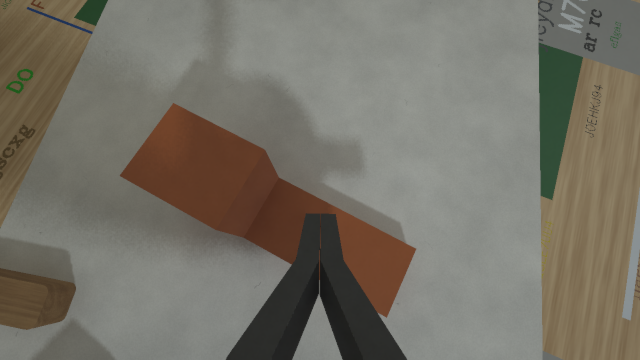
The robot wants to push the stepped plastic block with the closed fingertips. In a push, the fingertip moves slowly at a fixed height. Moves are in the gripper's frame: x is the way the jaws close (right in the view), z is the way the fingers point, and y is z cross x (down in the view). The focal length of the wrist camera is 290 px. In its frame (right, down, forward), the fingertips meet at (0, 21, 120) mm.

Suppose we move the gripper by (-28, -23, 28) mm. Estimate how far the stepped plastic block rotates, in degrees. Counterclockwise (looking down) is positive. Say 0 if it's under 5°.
14

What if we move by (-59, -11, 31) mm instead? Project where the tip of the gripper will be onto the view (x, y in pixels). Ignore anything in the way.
(198, 167)

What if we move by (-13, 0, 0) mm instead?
(288, 230)

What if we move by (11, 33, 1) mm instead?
(341, 280)

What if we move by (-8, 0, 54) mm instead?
(308, 163)
